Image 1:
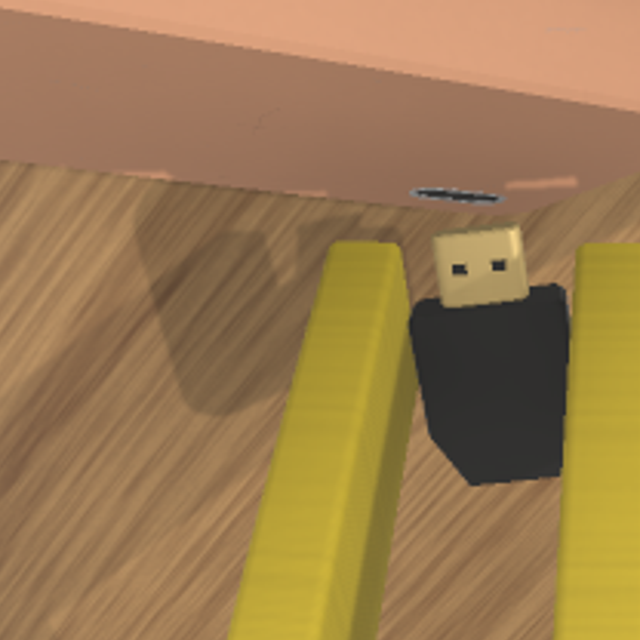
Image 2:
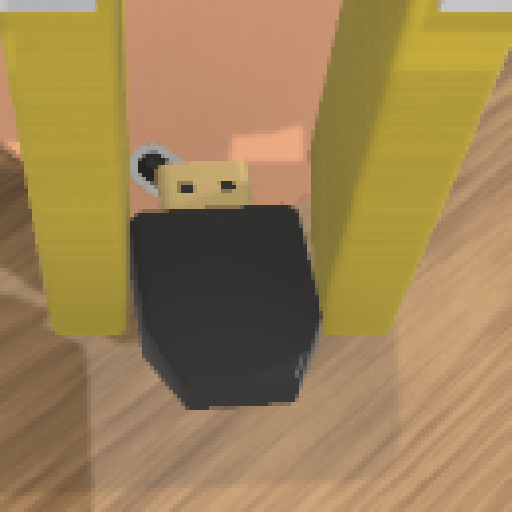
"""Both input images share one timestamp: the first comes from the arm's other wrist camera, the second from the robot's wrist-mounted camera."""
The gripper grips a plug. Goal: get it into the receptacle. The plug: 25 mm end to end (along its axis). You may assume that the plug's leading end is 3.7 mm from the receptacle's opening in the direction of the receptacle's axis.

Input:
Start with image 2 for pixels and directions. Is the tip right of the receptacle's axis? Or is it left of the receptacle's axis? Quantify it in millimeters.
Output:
Right, 2.3 mm
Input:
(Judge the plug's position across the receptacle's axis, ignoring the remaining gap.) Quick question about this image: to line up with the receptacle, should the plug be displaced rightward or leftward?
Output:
It should be displaced leftward.
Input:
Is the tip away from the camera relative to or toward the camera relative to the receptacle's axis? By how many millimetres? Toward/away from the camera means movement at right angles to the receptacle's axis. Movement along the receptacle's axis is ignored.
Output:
Toward, 2.0 mm
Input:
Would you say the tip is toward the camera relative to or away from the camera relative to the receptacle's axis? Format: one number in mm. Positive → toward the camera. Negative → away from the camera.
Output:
2.0
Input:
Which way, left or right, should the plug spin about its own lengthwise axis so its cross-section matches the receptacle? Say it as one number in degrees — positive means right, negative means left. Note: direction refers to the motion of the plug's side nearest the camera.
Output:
37
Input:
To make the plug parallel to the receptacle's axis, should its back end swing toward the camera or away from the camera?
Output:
Toward
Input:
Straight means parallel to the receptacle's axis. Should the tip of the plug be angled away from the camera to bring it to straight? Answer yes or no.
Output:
yes
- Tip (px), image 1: [474, 229]
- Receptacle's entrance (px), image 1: [458, 196]
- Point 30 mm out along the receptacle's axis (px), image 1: [466, 518]
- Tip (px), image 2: [200, 169]
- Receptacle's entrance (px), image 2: [177, 184]
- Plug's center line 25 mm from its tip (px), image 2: [242, 391]
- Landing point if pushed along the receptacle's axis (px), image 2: [197, 157]
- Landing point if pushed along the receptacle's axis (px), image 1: [474, 189]
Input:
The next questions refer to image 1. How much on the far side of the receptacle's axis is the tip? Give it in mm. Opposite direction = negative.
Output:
-2.7
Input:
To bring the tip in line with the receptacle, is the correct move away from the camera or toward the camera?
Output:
Away
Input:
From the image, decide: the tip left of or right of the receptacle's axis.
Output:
Right
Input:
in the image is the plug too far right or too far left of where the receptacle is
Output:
too far right
